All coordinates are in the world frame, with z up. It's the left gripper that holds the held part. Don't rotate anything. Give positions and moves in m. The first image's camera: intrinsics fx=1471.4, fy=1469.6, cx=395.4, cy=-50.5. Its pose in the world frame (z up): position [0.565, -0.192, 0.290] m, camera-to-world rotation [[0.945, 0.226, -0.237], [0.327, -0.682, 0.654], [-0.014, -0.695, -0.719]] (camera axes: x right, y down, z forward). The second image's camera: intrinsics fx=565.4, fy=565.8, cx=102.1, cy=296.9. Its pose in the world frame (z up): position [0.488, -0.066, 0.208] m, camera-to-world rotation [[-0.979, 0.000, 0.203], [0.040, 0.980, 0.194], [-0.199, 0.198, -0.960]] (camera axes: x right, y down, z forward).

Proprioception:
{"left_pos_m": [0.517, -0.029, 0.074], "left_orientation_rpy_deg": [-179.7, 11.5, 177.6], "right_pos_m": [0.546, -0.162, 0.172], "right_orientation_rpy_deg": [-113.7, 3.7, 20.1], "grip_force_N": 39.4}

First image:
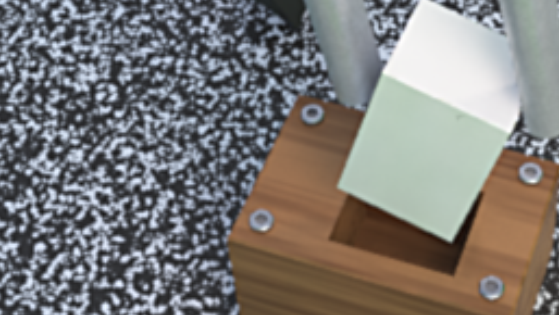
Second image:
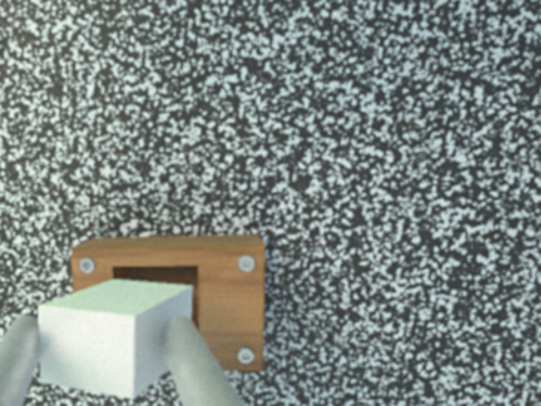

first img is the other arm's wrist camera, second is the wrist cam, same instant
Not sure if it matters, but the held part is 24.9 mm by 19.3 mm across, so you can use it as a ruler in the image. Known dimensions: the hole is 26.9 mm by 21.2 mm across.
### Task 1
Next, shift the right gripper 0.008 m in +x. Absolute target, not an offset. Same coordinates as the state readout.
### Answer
[0.554, -0.162, 0.172]
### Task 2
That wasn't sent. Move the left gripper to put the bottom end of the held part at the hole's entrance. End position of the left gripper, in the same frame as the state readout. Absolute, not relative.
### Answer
[0.517, -0.031, 0.064]
